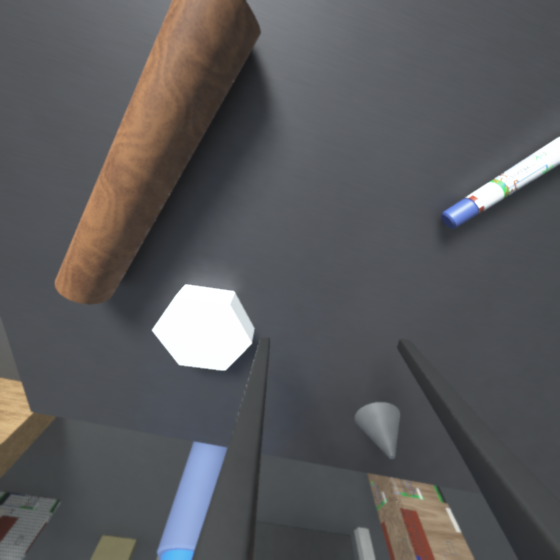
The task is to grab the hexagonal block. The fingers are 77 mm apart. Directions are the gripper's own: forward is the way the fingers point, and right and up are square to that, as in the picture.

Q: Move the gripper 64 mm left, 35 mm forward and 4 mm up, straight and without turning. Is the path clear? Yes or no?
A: No

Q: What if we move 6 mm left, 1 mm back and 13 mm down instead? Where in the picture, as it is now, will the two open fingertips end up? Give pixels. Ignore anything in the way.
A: (260, 357) and (383, 359)
